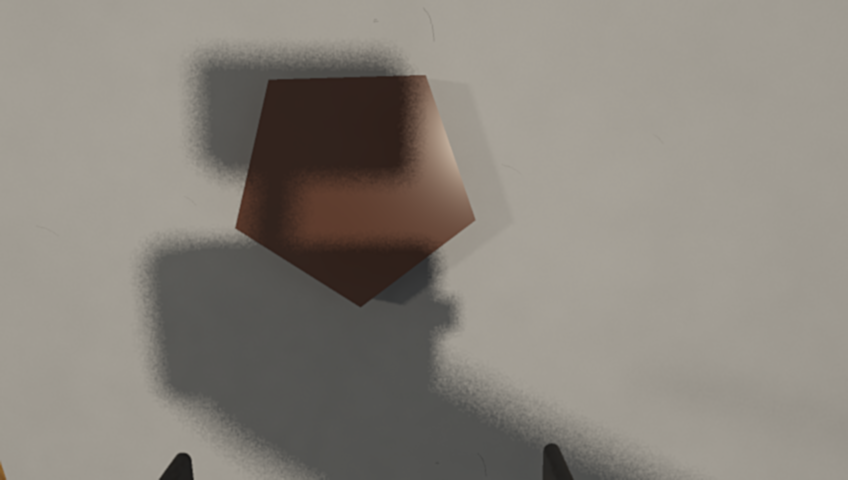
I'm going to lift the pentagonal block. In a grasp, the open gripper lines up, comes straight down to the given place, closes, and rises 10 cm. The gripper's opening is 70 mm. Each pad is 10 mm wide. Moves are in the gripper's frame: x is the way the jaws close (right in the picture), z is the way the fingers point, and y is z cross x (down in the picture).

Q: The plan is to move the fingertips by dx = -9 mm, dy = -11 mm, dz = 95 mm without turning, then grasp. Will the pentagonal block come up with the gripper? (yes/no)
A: no

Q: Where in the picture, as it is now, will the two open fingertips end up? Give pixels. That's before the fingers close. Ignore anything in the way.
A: [269, 284] and [458, 281]

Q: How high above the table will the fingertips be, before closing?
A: 8 mm

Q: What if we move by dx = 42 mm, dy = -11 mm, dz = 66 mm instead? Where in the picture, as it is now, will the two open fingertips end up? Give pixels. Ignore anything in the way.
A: [406, 307] and [625, 303]

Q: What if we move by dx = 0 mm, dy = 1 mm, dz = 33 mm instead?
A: [245, 393] and [511, 387]
